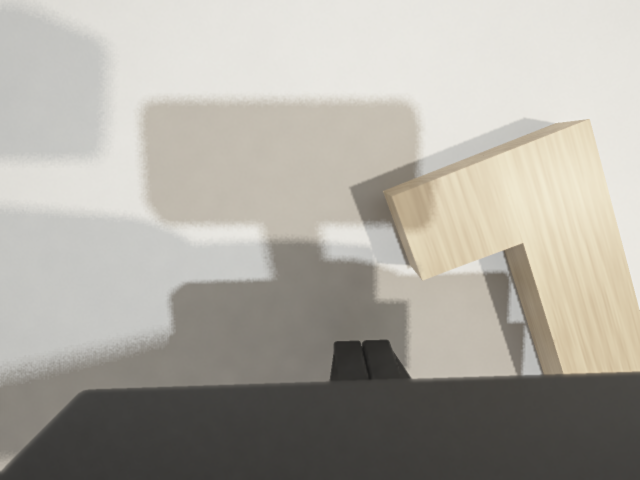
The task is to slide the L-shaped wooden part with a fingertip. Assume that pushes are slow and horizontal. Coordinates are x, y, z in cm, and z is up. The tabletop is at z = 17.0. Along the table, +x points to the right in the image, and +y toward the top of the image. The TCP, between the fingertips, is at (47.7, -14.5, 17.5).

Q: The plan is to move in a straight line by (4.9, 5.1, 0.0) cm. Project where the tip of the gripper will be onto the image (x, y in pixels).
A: (558, 164)

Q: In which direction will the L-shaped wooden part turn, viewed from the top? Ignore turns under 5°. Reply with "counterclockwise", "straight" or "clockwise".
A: clockwise
